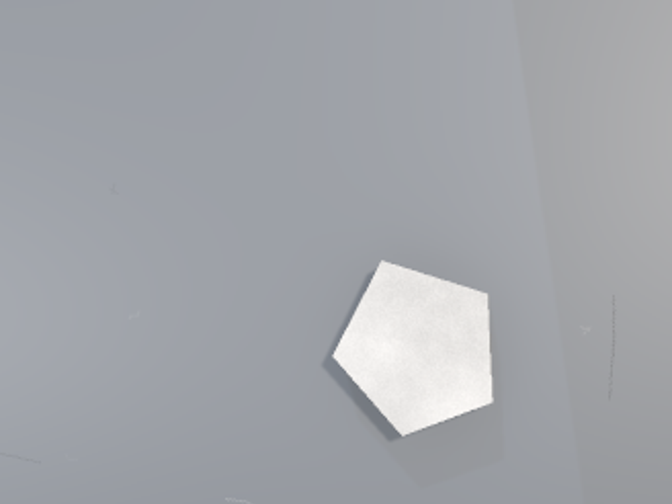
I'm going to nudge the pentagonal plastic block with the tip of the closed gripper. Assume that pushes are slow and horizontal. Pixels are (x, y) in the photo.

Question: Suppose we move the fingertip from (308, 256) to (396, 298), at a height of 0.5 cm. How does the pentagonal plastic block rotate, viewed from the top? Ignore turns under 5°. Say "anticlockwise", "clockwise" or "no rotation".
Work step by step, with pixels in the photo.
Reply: In the photo, it goes mostly right.
The center of mass is at (421, 351).
The push's line passes above the center of mass.
Pushing right, above the center of mass, turns it clockwise.
Answer: clockwise
